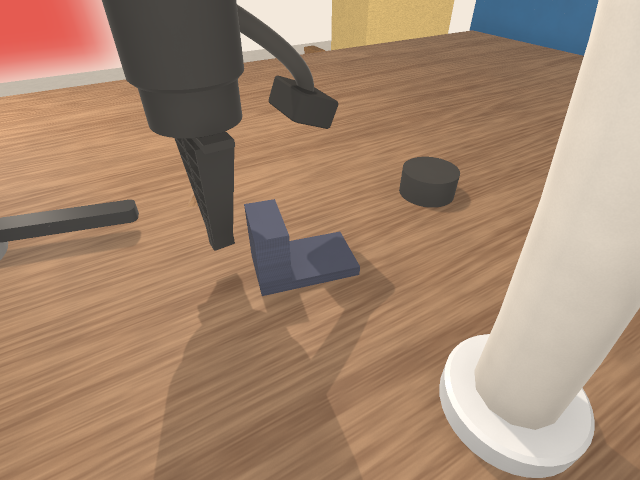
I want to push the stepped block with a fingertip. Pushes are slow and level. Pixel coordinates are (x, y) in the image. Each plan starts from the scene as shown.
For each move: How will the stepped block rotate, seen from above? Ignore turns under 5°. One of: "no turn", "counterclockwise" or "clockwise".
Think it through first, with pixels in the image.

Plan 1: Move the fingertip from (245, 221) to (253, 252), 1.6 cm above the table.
Center of mass: (283, 250)
Looking along the push, its line passes 2.6 cm right of the center of mass.
Pushing on the right turns it counterclockwise.
Answer: counterclockwise

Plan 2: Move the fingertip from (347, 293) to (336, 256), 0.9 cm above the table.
Center of mass: (283, 250)
Looking along the push, its line passes 5.0 cm right of the center of mass.
Pushing on the right turns it counterclockwise.
Answer: counterclockwise

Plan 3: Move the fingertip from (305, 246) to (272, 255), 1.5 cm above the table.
Center of mass: (283, 250)
Looking along the push, its line passes 0.8 cm right of the center of mass.
Pushing on the right turns it counterclockwise.
Answer: counterclockwise

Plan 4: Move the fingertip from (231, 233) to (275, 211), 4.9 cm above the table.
Center of mass: (283, 250)
Looking along the push, its line passes 2.4 cm left of the center of mass.
Pushing on the left turns it clockwise.
Answer: clockwise

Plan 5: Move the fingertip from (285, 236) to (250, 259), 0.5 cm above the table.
Center of mass: (283, 250)
Looking along the push, its line passes 3.0 cm right of the center of mass.
Pushing on the right turns it counterclockwise.
Answer: counterclockwise
